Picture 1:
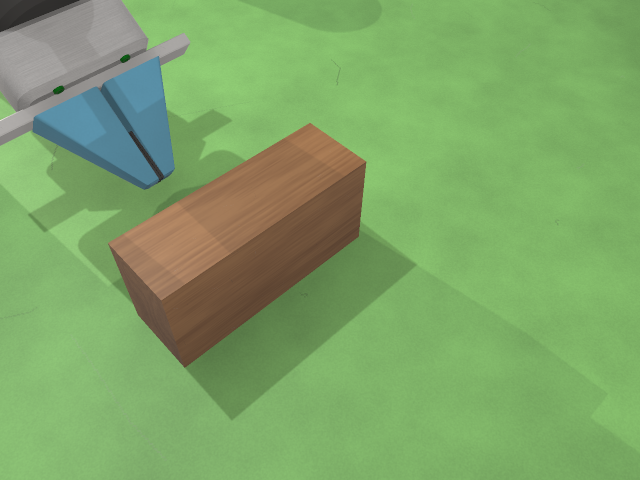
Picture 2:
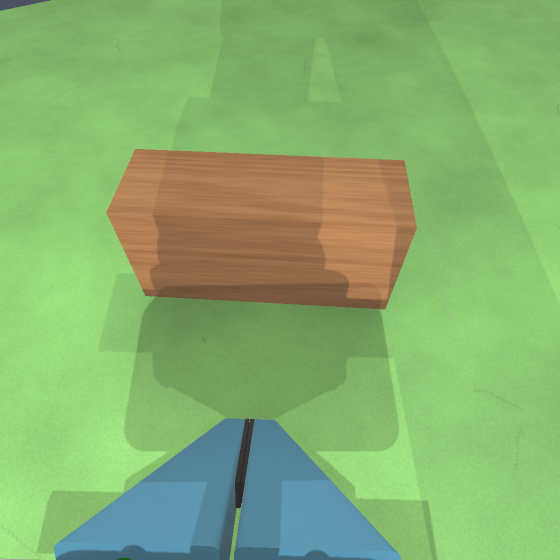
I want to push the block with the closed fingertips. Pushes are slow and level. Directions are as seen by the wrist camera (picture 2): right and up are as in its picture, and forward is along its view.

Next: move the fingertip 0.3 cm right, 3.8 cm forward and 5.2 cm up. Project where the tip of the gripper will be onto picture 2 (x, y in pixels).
(264, 266)

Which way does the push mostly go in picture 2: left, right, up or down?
up

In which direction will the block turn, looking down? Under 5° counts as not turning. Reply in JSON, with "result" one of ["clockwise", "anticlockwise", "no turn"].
{"result": "no turn"}

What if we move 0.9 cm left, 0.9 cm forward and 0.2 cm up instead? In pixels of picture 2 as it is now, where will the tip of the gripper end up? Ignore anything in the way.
(225, 415)

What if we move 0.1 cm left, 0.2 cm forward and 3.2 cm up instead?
(247, 327)

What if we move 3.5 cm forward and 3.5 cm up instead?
(256, 309)

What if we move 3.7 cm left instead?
(128, 430)
